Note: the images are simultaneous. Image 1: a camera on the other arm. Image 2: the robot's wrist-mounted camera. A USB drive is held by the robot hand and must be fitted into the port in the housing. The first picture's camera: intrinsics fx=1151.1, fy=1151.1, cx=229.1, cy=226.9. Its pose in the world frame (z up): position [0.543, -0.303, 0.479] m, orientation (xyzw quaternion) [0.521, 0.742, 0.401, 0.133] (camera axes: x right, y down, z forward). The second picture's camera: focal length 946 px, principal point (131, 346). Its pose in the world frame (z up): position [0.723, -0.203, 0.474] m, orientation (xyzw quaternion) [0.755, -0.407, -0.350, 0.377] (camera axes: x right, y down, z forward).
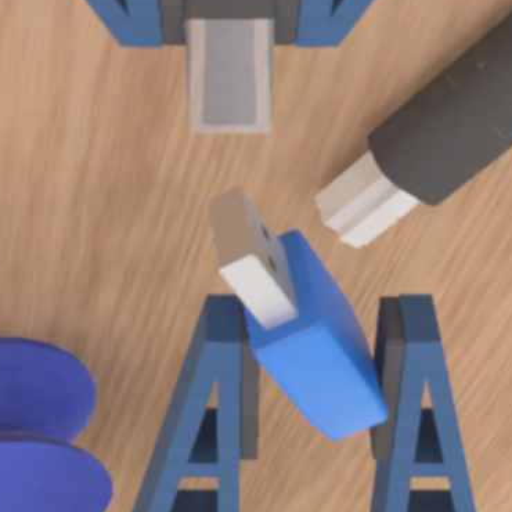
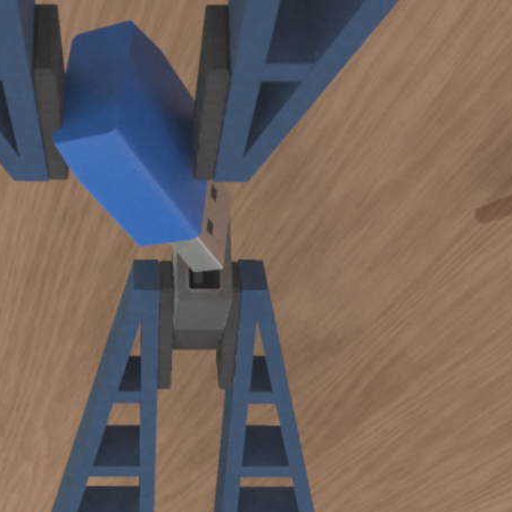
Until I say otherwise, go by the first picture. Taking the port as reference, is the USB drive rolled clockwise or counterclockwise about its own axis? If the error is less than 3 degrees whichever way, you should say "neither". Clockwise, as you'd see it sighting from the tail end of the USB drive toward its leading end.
Clockwise
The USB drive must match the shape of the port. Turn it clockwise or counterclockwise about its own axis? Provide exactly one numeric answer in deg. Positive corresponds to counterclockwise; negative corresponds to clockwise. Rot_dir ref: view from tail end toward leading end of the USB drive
6
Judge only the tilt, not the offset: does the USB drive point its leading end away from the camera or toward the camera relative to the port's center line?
Toward
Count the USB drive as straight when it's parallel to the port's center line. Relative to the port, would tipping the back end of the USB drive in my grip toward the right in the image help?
No
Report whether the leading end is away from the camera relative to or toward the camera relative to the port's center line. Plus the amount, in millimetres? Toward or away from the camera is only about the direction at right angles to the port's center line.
4.0 mm toward
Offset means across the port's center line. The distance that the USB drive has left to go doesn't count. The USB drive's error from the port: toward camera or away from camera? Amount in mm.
Toward camera, 4.0 mm.
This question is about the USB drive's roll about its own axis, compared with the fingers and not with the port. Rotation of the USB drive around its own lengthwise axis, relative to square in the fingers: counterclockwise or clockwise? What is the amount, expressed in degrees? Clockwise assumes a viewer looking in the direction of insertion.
8 degrees clockwise
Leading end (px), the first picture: (229, 226)
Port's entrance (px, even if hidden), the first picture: (229, 91)
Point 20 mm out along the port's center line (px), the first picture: (229, 236)
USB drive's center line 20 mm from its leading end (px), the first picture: (303, 324)
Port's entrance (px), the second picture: (203, 252)
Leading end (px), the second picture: (213, 233)
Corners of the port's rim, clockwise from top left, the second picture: (187, 217), (218, 217), (220, 289), (189, 289)
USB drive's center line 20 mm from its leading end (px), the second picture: (149, 152)
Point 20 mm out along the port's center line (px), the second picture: (214, 191)
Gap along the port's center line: 15.3 mm
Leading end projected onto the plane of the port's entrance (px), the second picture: (204, 276)
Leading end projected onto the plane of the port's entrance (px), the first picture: (228, 112)
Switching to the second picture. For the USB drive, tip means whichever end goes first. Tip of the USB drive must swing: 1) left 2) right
1
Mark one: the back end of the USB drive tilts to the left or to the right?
left
